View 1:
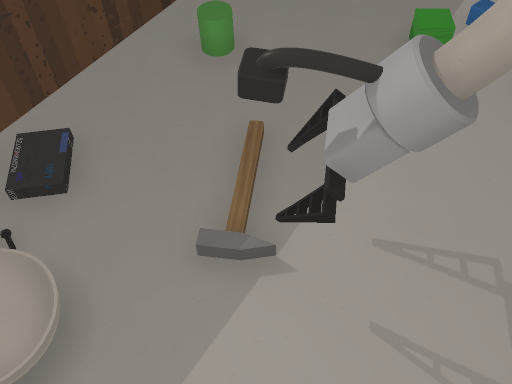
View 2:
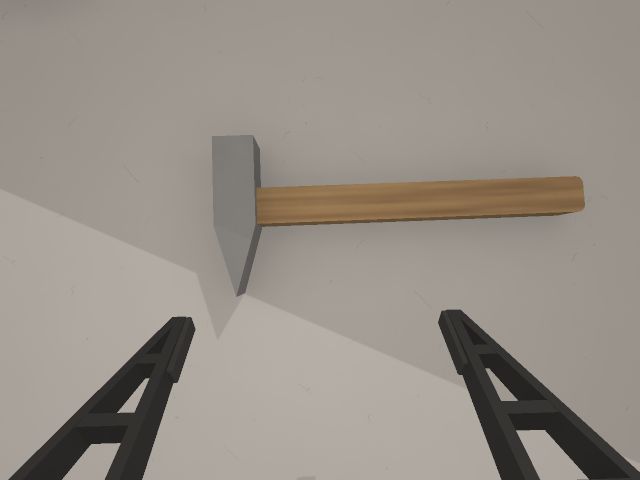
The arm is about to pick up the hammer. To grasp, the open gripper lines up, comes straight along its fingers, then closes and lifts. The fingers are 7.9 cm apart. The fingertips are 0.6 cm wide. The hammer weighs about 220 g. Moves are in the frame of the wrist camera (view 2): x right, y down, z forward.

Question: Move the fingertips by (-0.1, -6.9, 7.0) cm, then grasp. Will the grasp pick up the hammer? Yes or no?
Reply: No

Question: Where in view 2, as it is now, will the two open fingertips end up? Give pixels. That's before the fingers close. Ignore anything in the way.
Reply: (241, 159) and (390, 156)

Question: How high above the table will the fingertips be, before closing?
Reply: 0.6 cm

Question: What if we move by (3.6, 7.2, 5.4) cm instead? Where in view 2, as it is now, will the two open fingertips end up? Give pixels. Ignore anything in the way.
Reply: (311, 444) and (475, 439)

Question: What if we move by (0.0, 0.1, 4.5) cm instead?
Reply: (231, 299) and (404, 295)
